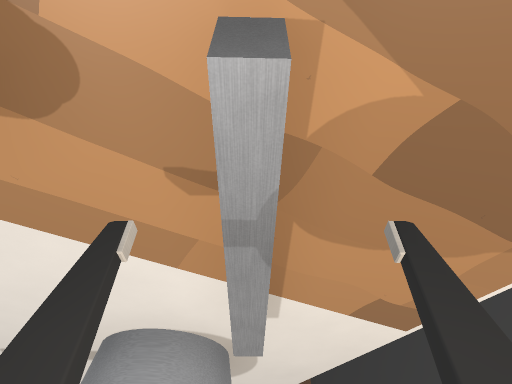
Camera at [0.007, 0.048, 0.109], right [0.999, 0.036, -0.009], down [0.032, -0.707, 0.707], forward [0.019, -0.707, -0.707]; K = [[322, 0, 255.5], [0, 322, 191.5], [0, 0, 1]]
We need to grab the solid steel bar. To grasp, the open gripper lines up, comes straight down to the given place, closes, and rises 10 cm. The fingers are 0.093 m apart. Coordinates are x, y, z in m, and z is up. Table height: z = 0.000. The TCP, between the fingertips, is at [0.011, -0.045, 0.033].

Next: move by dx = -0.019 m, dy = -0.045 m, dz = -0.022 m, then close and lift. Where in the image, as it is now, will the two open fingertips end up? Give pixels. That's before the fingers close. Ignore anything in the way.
[130, 244] and [309, 245]

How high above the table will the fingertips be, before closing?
0.011 m

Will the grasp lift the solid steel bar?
Yes
